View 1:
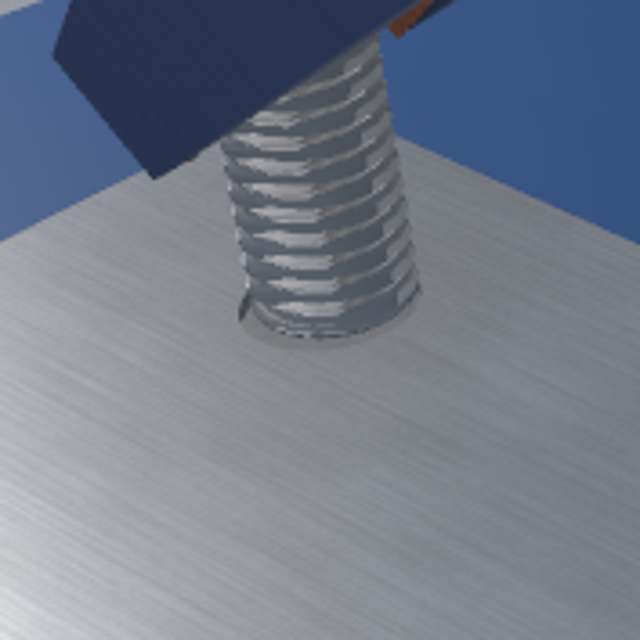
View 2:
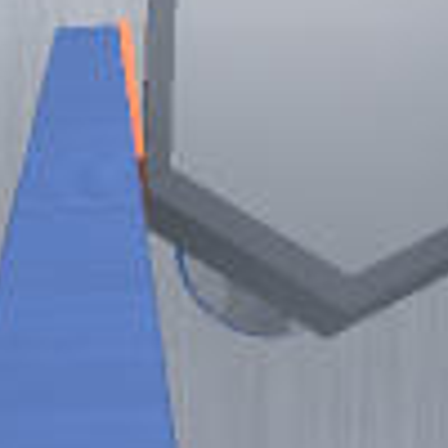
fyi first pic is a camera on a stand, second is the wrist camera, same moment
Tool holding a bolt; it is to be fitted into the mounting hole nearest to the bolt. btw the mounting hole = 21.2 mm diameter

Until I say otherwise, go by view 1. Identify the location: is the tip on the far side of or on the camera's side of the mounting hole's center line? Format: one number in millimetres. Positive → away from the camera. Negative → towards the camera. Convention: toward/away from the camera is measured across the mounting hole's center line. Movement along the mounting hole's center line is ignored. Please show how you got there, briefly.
View 1: tip at [336, 296], mounting hole at [330, 301]
View 2: tip at [270, 251], mounting hole at [268, 244]
Let g be the gap along the axis, d the offset away from view 1's camera, and s the offset to the right in view 1
s ≈ 0.8 mm
In view 1 it looks 0.5 mm out along the axis: 0.85 g + 0.52 d = 0.5
In view 2 it looks -0.7 mm out along the axis: 0.26 g + 0.94 d - 0.21 s = -0.7
Solving: g = 1.1 mm, d = -0.9 mm
Answer: -0.9
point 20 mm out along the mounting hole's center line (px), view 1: [304, 157]
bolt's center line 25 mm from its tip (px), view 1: [303, 114]
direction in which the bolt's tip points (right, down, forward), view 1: [0.01, 0.84, 0.54]
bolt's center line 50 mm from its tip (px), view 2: [334, 111]
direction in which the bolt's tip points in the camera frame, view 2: [0.00, 0.30, 0.95]
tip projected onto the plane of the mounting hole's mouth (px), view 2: [269, 253]
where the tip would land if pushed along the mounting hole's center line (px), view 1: [337, 304]
